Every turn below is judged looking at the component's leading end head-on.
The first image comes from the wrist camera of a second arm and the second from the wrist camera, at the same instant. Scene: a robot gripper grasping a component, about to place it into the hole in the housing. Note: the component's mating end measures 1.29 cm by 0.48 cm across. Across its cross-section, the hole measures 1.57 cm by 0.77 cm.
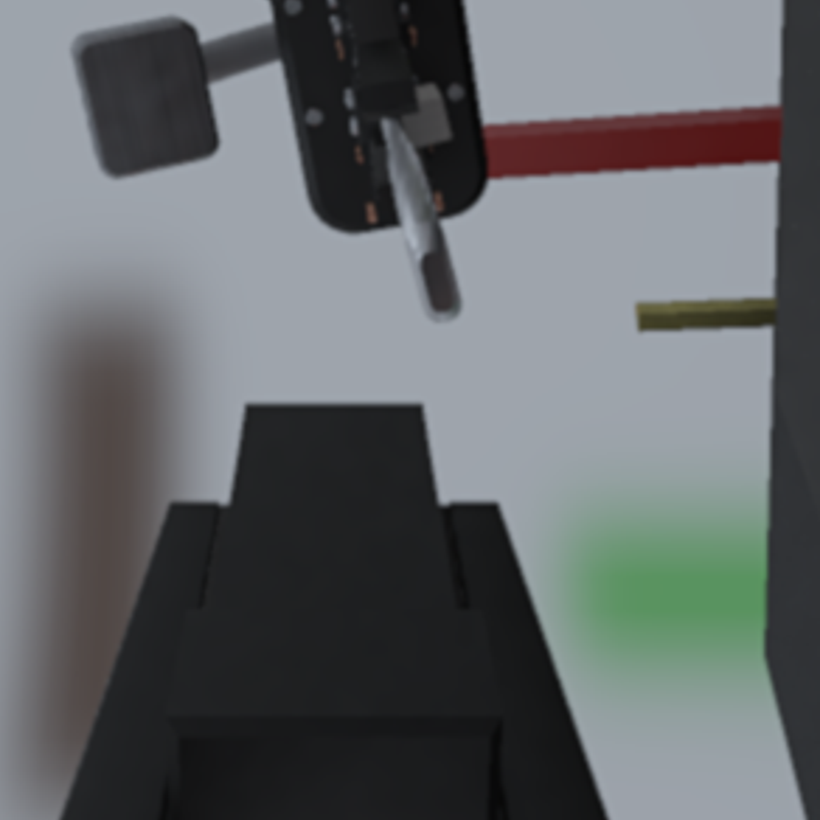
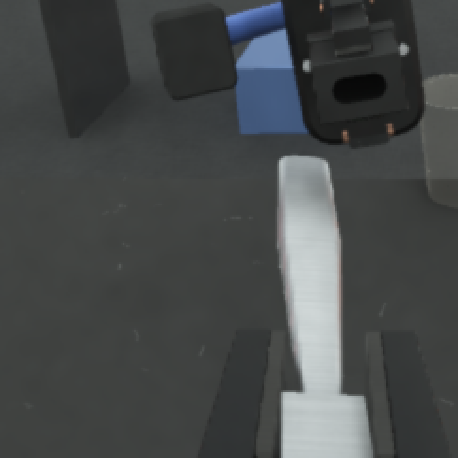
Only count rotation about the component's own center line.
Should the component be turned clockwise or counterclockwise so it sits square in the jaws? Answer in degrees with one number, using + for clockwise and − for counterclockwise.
5
